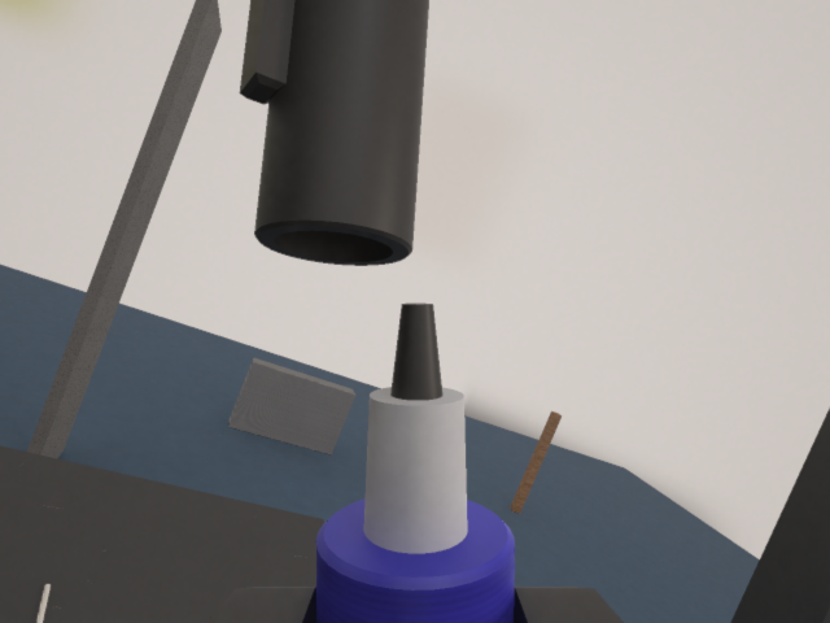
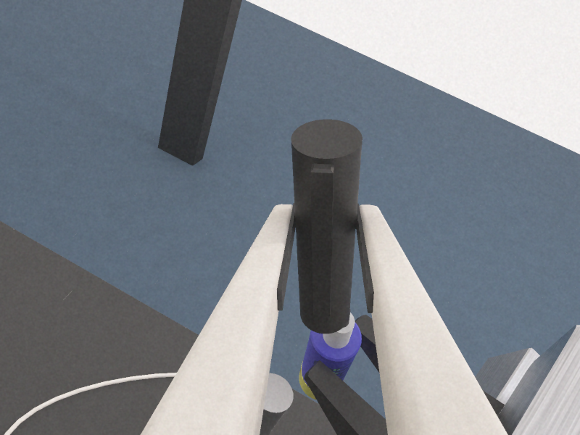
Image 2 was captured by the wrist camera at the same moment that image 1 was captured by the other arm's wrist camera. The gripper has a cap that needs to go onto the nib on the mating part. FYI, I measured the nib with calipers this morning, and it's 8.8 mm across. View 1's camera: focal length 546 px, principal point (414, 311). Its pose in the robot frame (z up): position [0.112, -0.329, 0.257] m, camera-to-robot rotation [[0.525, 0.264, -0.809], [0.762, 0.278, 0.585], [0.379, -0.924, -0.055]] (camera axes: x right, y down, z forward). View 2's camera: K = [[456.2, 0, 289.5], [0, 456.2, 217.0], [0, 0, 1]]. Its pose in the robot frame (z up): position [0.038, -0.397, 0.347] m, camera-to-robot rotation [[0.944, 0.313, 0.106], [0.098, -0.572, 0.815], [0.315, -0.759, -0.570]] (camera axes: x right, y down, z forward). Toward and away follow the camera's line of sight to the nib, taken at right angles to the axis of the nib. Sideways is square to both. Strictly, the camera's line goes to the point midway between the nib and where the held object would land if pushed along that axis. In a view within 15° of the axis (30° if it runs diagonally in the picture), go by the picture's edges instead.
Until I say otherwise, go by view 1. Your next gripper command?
Swing the cap's back end 4° left and 12° to the near side, pivoting on its leading end. Move the cap 7.1 mm right and 3.2 mm to the near side. Then slide it straight on.
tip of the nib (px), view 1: (417, 303)
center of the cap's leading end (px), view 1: (334, 248)
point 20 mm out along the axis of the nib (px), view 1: (419, 57)
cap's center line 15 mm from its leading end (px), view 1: (348, 89)
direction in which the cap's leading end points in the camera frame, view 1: [-0.06, 0.99, -0.15]
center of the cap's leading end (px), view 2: (324, 313)
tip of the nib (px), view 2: (346, 309)
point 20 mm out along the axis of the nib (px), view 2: (358, 276)
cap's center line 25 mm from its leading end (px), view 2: (325, 252)
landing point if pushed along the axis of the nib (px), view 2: (322, 320)
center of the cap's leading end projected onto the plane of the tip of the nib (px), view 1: (334, 301)
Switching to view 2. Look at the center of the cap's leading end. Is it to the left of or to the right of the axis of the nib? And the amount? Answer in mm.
left, 5.4 mm
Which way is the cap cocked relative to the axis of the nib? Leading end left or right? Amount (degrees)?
right, 10°
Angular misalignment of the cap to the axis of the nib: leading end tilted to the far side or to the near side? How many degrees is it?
near side, 8°
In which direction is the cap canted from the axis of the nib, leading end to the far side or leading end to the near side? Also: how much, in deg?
near side, 8°
